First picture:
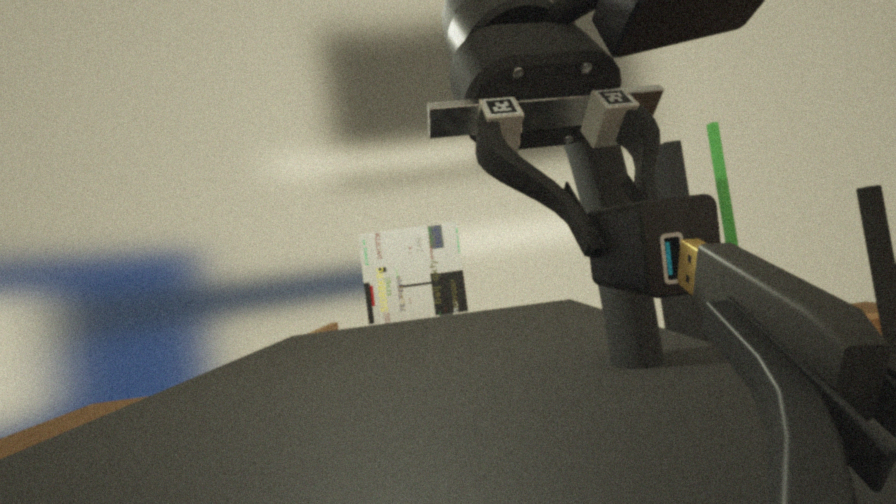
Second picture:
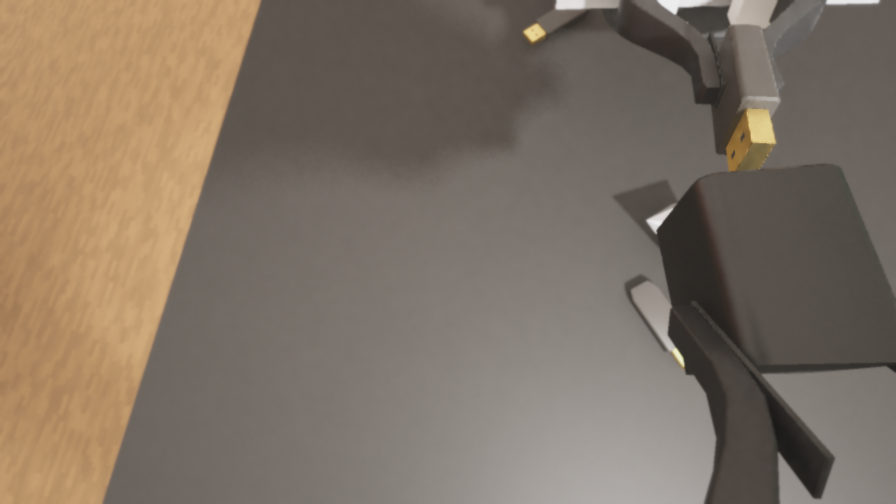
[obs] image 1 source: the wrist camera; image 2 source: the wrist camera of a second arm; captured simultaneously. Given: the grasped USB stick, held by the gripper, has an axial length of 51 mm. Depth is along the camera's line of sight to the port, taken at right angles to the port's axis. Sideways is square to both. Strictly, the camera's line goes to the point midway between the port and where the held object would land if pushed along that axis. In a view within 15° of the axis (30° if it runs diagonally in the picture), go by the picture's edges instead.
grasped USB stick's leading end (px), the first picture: [687, 260]
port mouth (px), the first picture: [673, 258]
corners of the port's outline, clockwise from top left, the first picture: [663, 238], [678, 236], [683, 278], [668, 280]
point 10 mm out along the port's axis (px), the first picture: [699, 259]
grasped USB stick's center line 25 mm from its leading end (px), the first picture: [744, 302]
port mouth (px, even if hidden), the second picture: [744, 207]
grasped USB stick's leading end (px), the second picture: [751, 163]
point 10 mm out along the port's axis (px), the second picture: [732, 168]
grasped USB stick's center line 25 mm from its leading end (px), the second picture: [740, 98]
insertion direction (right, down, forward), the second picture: [0.01, 0.93, -0.36]
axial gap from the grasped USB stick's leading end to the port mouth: 10.7 mm
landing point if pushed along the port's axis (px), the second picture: [765, 205]
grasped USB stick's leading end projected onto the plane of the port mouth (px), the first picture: [660, 259]

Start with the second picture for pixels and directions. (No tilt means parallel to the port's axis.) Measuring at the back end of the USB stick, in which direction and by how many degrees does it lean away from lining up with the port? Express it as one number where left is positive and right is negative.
-5°

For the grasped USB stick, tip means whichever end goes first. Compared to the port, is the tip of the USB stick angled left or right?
Left.

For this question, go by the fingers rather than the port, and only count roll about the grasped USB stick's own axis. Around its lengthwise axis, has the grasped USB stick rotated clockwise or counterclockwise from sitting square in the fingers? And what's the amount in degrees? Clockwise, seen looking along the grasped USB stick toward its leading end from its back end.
0°

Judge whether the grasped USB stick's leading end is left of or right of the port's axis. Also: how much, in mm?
3.5 mm right

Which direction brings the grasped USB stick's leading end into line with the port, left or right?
left

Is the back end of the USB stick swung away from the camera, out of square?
Yes
